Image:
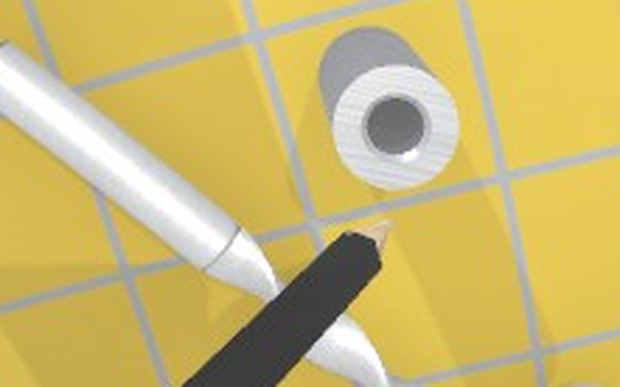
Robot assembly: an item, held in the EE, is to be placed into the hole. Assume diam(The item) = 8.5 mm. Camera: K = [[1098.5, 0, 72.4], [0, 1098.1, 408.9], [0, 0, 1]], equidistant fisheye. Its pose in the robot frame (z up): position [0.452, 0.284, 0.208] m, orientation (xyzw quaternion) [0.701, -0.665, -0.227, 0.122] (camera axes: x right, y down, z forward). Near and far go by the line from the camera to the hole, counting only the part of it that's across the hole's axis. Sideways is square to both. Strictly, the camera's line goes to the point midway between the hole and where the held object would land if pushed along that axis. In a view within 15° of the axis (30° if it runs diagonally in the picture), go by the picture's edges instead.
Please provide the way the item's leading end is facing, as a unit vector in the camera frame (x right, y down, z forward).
[0.54, -0.46, 0.70]
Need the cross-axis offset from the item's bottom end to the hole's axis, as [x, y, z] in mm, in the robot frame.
[13.3, -0.5, 0.0]
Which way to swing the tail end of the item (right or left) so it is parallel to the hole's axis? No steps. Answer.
Right
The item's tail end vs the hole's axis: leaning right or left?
Left
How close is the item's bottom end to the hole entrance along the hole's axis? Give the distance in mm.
7 mm
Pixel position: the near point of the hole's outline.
[385, 101]
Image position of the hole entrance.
[396, 128]
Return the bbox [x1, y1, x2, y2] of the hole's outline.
[367, 99, 425, 156]
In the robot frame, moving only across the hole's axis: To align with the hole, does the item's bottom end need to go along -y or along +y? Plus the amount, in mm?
0 mm
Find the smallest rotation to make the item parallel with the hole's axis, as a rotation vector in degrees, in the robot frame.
[24, 4, 0]
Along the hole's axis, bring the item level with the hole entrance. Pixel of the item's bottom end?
[384, 209]
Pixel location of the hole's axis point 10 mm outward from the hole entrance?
[404, 144]
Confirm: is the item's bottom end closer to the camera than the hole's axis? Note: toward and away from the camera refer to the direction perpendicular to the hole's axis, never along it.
No
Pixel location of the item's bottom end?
[388, 222]
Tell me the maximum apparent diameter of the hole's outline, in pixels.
58
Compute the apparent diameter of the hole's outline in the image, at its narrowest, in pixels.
56
